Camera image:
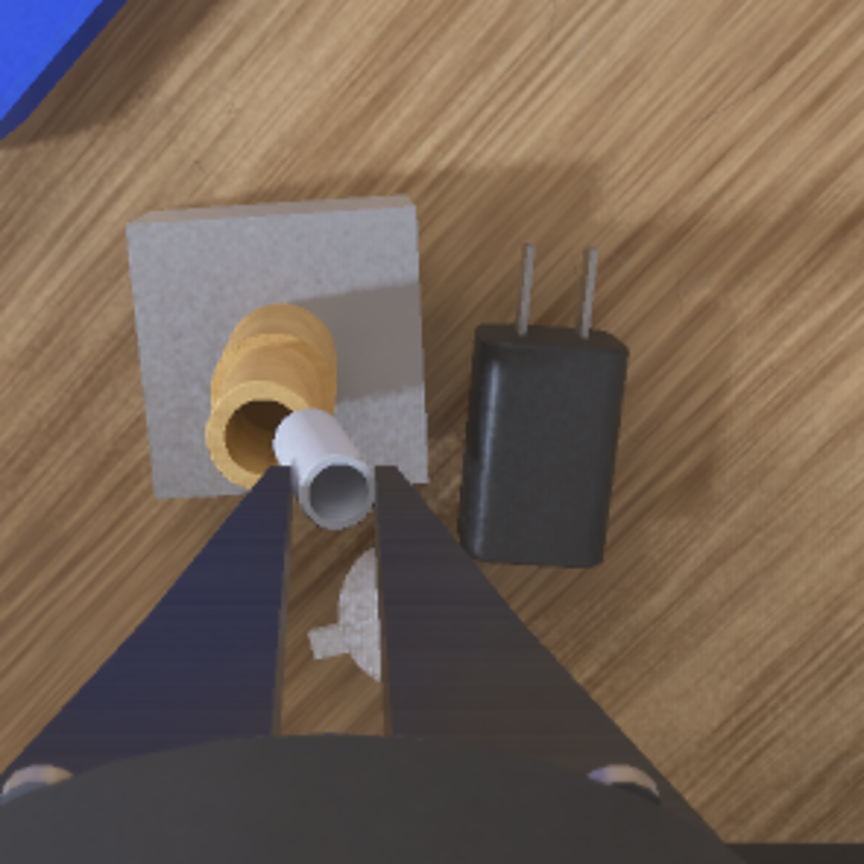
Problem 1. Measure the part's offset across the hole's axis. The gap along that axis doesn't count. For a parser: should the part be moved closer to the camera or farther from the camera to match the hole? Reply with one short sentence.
It should be moved farther from the camera.
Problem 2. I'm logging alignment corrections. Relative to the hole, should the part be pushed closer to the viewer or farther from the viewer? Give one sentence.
It should be pushed farther from the viewer.
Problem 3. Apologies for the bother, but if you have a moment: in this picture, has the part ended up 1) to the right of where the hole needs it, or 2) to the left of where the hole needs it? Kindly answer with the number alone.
1
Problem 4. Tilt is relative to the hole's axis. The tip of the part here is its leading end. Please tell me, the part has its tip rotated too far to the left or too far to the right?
Too far to the left.
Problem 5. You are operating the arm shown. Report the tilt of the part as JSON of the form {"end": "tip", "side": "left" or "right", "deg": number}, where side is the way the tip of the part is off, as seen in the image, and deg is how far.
{"end": "tip", "side": "left", "deg": 11}
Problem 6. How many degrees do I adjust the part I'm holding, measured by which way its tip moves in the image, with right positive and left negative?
11°
